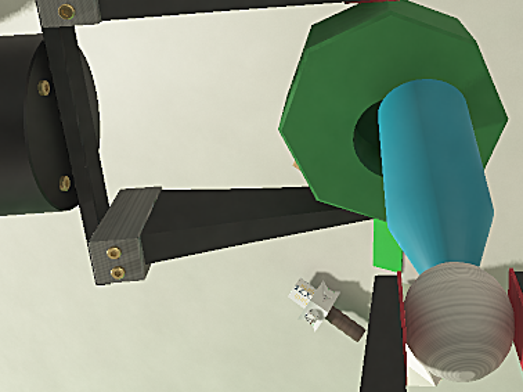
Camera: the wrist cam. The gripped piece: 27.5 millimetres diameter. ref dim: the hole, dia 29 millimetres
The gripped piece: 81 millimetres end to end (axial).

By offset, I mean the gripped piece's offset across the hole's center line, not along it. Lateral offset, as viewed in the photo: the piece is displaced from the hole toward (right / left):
Right
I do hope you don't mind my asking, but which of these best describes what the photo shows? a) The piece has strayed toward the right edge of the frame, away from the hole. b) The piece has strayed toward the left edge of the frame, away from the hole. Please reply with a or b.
a
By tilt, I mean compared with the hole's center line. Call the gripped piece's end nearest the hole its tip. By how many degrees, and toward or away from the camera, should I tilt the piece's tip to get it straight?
20 degrees, away from the camera.
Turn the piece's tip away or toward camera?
away
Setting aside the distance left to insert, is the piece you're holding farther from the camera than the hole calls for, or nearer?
Nearer
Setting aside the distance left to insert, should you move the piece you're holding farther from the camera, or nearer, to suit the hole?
Farther
